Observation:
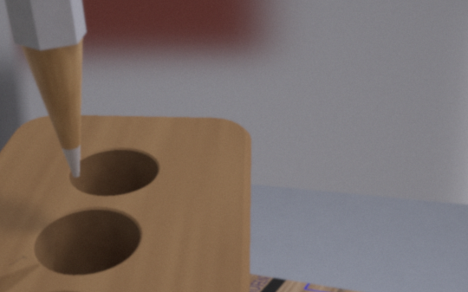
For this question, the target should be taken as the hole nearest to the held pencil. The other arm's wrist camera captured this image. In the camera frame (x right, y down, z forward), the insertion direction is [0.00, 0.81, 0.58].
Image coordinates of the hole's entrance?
(87, 238)
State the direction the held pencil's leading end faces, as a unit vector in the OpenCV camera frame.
[0.00, 0.81, 0.58]
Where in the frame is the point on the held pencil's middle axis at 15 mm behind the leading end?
(56, 67)
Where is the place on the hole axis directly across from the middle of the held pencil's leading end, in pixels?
(76, 175)
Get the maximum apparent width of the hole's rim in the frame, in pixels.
107
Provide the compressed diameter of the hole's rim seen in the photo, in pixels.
64
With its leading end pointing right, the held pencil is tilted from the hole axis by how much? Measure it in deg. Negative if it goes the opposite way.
0
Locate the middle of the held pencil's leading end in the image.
(76, 175)
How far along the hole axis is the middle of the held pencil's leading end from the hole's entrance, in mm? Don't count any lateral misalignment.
10.6 mm
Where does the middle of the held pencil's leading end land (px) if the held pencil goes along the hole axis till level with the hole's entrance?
(87, 238)
